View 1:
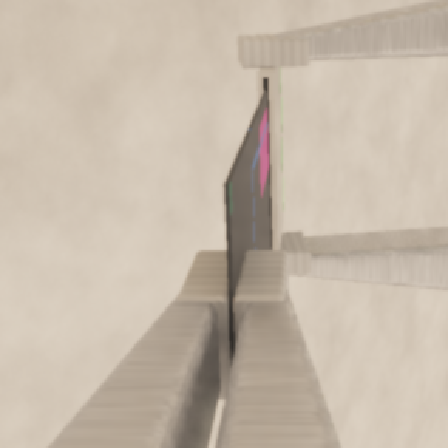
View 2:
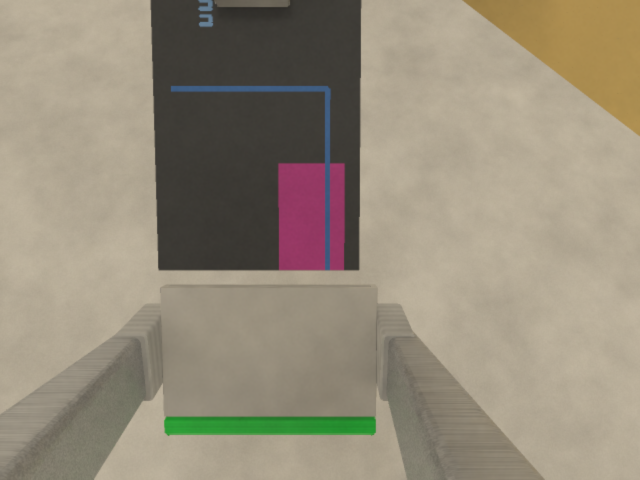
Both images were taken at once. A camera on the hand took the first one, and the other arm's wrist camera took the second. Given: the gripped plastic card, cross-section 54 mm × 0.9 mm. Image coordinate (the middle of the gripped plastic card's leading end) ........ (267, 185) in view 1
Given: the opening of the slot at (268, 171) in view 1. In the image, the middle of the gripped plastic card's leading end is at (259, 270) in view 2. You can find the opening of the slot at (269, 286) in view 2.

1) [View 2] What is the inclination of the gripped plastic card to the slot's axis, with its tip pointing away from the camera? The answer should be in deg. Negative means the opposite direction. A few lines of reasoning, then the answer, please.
Tip at (259, 270)
50 mm back along its center line: (257, 80)
If it were straight, that would be at (256, 80)
The difference has a component of 0.1 px farther from the camera
At about 1.04 px/mm, that's 0.1 / 1.04 = 0.1 mm
Its rear end leans asin(0.1 / 50) = 0° that way
=> 0
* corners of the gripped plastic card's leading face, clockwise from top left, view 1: (263, 96), (267, 96), (271, 268), (268, 268)
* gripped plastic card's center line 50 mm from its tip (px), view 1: (252, 255)
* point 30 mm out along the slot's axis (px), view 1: (260, 205)
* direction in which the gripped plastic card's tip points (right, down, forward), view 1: [0.01, -0.26, 0.97]
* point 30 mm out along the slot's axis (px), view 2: (268, 174)
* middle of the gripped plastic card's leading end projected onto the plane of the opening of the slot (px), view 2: (259, 286)
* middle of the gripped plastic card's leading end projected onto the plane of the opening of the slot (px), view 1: (268, 180)
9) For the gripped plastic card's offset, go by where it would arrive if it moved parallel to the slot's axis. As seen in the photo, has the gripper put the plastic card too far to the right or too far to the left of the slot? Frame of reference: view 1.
It has put it too far to the right.
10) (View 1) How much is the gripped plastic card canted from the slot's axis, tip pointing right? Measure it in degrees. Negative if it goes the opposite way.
0
